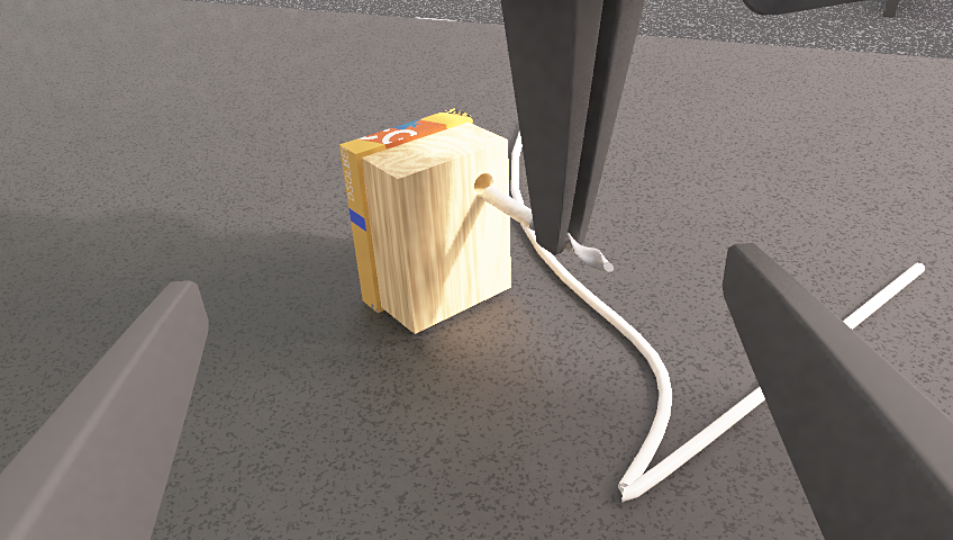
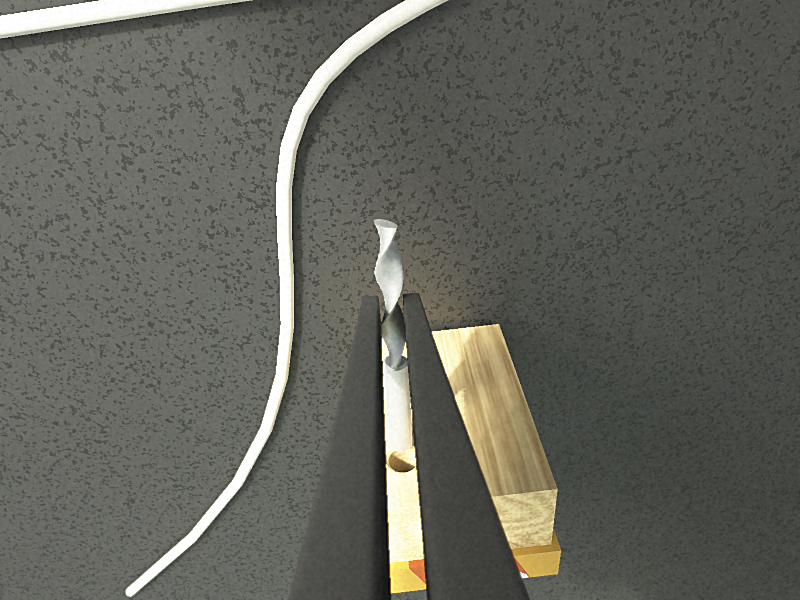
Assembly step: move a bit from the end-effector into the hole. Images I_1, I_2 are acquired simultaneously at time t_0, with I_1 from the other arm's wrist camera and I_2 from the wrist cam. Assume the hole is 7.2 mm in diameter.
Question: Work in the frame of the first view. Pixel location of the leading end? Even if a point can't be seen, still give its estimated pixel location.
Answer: (488, 193)

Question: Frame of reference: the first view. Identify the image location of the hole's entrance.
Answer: (483, 184)

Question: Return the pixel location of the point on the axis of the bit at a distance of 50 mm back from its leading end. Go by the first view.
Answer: (589, 255)

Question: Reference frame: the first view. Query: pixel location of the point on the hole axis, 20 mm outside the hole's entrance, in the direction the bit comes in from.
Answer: (522, 205)

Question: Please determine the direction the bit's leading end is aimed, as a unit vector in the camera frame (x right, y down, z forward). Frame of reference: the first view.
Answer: [-0.58, -0.43, 0.69]

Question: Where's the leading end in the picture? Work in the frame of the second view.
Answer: (401, 444)

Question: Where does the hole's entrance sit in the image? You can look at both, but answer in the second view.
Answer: (403, 458)

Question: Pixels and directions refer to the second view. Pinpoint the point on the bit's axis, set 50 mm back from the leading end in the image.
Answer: (388, 261)

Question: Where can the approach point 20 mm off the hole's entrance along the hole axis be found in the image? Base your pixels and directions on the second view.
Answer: (394, 398)

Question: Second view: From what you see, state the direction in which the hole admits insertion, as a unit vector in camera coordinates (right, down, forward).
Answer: [0.10, 0.81, 0.57]

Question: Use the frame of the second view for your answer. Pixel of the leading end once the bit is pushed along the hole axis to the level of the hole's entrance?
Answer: (402, 450)

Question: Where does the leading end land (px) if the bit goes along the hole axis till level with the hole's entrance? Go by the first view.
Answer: (484, 191)

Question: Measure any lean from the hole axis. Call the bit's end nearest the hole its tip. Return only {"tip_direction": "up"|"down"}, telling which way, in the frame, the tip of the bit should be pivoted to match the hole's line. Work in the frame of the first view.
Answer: {"tip_direction": "down"}

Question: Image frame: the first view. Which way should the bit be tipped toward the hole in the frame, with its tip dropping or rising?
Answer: dropping

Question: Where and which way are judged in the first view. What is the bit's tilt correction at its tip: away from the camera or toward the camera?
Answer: The tip needs 2° toward the camera.

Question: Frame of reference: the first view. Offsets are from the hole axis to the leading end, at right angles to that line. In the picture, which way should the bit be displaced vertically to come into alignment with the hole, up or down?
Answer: Up

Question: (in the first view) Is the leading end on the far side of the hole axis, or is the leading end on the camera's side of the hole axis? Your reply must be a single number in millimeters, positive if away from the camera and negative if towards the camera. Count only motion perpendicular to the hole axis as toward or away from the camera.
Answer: 1.6

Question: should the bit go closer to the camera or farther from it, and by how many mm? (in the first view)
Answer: closer to the camera, 1.6 mm

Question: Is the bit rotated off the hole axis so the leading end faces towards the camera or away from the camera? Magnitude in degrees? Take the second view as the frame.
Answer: towards, 1°
